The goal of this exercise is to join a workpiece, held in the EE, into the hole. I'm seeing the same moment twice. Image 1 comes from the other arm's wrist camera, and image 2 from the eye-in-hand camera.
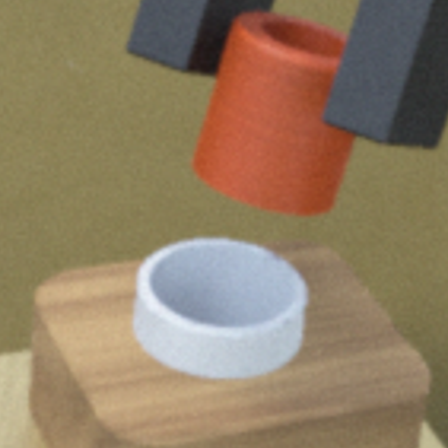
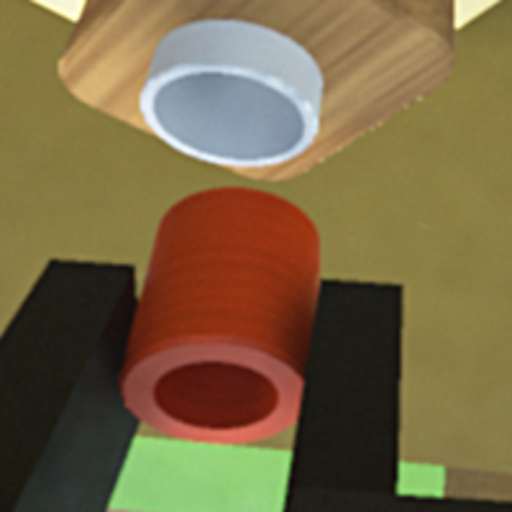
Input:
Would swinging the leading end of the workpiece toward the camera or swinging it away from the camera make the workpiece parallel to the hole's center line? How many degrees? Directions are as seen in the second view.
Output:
Toward, 15 degrees

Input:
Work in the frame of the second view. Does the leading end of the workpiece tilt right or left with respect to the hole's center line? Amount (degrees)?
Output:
Left, 1 degree

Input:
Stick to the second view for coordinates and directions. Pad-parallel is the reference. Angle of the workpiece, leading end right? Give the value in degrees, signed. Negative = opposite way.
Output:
-4

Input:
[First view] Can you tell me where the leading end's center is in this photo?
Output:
[263, 182]

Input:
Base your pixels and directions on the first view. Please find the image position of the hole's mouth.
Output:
[222, 284]

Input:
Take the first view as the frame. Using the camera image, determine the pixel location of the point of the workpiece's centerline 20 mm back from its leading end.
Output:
[303, 53]

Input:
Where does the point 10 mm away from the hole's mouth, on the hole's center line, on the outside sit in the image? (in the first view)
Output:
[228, 227]

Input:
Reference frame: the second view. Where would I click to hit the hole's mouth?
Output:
[229, 119]

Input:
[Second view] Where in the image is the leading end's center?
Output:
[239, 244]

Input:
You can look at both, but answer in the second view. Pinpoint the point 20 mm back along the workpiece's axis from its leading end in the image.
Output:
[219, 380]

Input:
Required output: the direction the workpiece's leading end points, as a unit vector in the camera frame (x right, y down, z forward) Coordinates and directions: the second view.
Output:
[-0.04, -0.63, 0.78]

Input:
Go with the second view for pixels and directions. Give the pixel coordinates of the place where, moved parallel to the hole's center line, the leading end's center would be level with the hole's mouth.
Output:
[262, 122]

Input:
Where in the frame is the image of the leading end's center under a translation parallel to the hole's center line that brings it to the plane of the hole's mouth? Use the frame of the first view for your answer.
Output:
[249, 296]

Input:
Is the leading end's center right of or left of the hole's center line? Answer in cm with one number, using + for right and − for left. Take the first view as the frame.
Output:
0.4

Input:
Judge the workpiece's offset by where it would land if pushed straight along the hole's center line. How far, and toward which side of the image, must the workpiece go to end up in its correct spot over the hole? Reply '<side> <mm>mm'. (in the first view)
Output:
left 4mm
